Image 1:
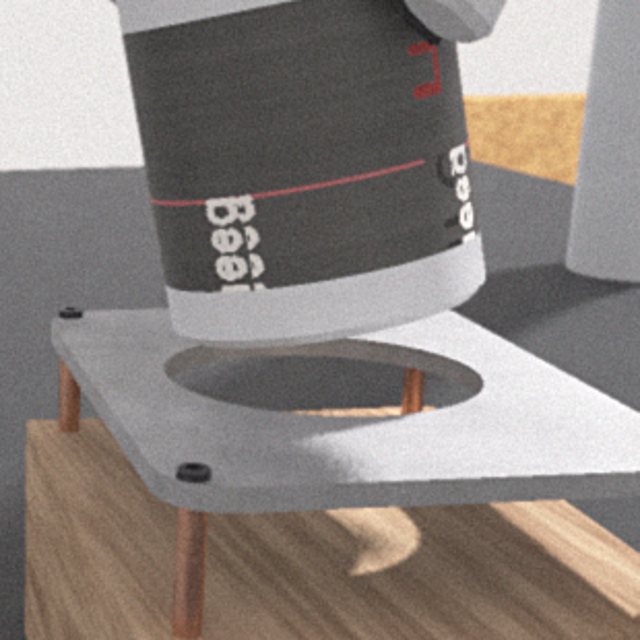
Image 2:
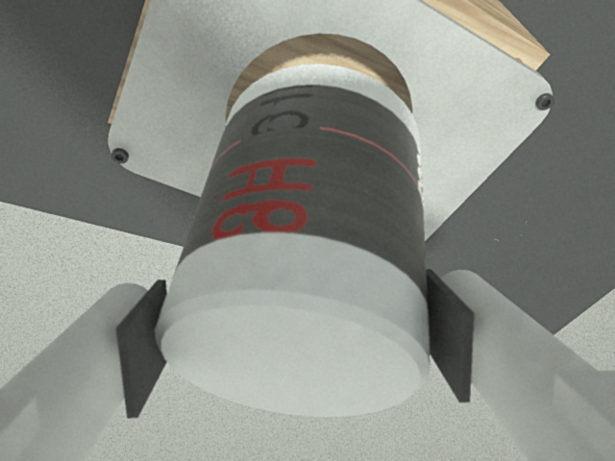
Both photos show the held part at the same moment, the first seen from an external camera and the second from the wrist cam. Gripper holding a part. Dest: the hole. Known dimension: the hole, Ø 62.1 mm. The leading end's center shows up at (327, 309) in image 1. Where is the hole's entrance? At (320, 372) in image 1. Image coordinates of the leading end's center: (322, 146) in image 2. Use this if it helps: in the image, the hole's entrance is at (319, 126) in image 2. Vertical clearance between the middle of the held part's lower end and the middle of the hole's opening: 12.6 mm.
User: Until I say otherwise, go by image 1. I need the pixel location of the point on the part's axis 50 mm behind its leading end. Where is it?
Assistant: (288, 52)
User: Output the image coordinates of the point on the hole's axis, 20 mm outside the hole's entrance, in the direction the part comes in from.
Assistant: (327, 272)
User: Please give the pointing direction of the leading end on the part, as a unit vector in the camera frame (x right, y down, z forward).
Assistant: [0.20, 0.95, 0.24]
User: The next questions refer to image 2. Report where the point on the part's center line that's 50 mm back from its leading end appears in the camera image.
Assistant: (302, 279)
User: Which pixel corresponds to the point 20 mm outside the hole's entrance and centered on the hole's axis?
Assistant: (323, 161)
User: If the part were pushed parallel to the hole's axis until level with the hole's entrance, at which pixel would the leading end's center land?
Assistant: (319, 125)
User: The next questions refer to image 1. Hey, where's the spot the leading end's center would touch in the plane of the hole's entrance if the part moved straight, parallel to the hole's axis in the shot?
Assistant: (322, 371)
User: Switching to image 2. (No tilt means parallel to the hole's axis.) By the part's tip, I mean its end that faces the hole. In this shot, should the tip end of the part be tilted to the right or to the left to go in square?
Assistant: It should be tilted to the left.
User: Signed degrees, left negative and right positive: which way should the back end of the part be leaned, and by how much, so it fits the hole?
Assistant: +10°
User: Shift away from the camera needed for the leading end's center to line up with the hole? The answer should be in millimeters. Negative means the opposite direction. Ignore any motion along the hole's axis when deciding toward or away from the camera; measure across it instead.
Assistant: +1
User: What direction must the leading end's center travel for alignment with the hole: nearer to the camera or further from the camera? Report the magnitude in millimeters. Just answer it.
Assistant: Further, 1 mm
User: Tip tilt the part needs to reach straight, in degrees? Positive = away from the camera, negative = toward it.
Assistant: +6°
